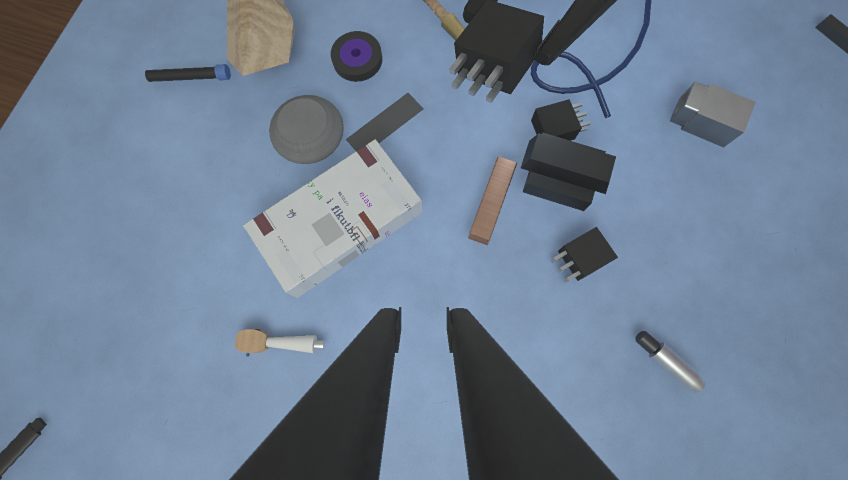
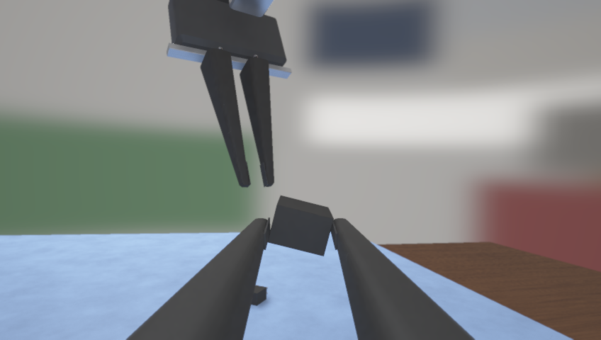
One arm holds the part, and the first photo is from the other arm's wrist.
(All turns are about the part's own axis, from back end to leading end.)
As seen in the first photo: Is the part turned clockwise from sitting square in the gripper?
no
